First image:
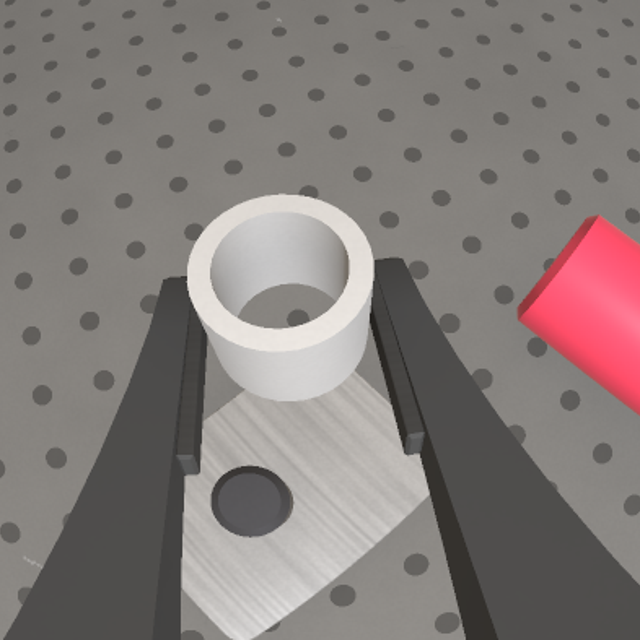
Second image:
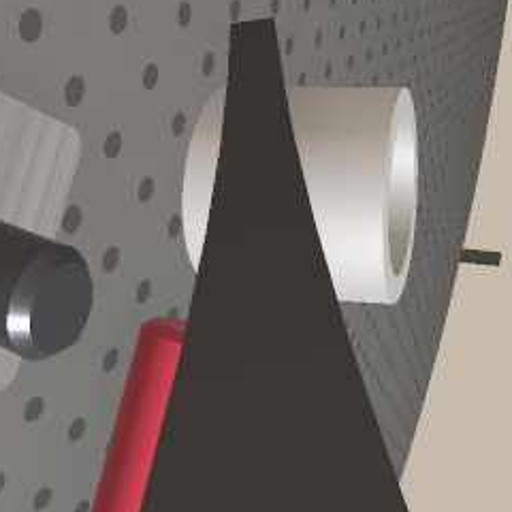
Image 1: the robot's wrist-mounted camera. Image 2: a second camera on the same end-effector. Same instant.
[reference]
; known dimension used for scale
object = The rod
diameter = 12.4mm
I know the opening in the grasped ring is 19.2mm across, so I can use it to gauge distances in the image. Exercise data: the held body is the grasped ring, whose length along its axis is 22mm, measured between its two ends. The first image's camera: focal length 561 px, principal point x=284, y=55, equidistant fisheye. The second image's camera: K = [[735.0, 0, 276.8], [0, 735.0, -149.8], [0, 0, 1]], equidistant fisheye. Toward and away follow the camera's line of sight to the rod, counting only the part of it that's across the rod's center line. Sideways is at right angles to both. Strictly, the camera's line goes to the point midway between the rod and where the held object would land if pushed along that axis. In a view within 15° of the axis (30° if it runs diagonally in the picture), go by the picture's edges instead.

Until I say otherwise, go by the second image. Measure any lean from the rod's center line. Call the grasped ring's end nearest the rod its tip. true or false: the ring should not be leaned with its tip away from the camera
false
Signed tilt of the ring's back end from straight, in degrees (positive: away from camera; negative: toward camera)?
+2°
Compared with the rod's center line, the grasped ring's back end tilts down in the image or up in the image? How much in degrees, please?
up, 7 degrees
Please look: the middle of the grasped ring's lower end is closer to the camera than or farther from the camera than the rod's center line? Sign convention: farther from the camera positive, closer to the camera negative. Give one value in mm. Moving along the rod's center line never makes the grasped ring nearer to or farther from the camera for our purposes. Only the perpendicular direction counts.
23.7
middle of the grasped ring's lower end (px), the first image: x=290, y=331
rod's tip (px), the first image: x=249, y=501
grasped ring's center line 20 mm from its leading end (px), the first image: x=280, y=273
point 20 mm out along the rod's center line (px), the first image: x=234, y=499
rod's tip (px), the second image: x=62, y=308
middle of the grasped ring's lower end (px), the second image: x=225, y=185
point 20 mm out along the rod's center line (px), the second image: x=257, y=374
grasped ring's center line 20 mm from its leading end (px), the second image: x=386, y=195
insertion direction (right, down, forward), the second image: [-0.92, 0.00, 0.40]
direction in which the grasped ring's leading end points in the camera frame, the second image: [-0.95, 0.07, 0.31]
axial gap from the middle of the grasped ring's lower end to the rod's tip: 1.7 mm
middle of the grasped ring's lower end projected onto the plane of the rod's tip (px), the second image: x=213, y=182
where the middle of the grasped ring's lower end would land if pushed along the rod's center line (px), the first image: x=290, y=334
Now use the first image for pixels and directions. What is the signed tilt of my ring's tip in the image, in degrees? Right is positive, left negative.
2°
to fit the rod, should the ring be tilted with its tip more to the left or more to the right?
left
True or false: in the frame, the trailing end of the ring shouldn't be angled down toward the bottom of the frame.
False
